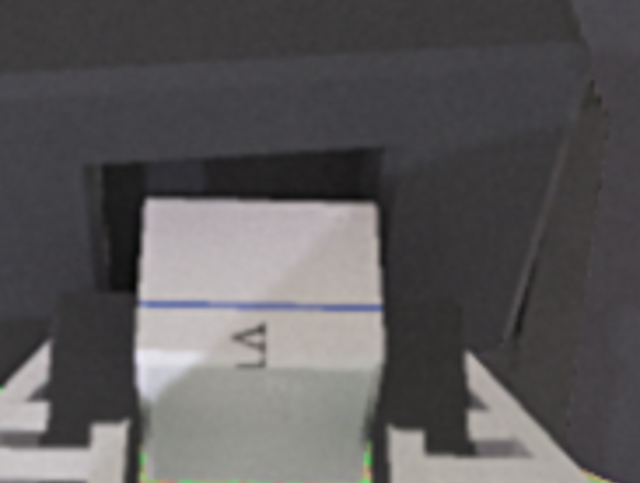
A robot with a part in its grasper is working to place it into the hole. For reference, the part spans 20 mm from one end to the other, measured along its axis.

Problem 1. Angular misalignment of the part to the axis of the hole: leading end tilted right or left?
right
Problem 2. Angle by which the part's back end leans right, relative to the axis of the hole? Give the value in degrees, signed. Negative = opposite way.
-6
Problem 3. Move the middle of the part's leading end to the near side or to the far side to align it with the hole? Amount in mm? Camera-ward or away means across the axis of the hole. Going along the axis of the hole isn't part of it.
near side, 0.2 mm
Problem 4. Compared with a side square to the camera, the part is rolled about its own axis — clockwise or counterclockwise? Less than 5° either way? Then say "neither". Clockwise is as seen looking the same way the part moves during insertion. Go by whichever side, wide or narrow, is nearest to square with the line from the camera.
neither
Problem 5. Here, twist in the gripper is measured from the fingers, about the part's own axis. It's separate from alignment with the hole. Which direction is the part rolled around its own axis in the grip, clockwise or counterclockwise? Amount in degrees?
0°
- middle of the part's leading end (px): [257, 268]
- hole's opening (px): [241, 259]
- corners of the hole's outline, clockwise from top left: [98, 174], [387, 156], [361, 330], [115, 347]
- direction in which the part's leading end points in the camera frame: [0.01, -0.83, 0.56]
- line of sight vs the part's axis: 51°
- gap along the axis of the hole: 1.4 mm
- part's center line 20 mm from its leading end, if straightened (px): [279, 424]
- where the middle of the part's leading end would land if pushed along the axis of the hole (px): [256, 258]
